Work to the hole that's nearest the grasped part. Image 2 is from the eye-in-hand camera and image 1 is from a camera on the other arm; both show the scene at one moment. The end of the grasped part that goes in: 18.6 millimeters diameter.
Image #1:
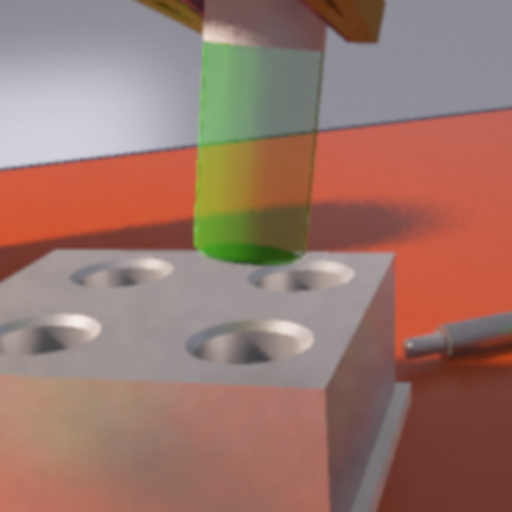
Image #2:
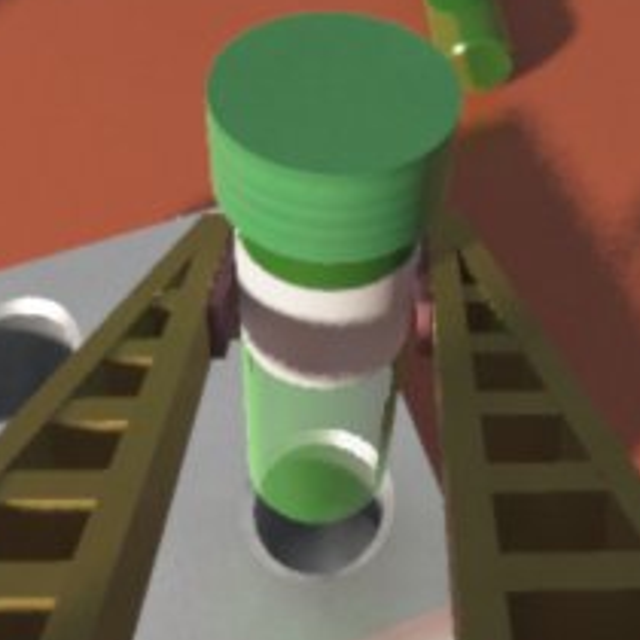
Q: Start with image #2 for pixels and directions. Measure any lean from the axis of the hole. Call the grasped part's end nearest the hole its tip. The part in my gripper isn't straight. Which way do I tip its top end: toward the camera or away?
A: Toward the camera.
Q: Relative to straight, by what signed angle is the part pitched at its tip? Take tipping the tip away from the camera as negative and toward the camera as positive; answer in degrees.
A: +5°
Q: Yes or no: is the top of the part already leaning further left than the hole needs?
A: no
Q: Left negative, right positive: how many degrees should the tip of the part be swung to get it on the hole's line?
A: 7°
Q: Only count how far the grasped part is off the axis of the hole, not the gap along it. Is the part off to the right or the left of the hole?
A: It's off to the right.
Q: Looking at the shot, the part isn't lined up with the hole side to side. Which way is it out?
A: Right
